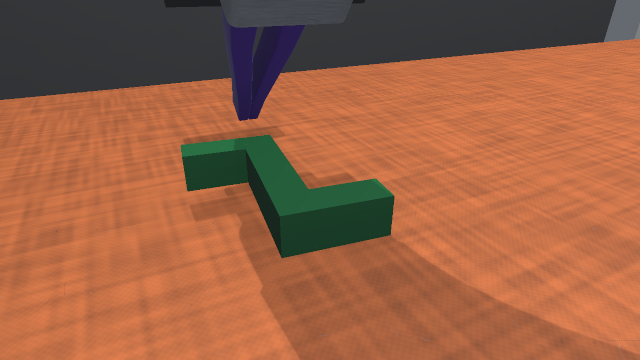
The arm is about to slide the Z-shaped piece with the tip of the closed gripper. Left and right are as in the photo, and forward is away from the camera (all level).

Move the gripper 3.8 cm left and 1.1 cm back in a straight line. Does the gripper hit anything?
No.
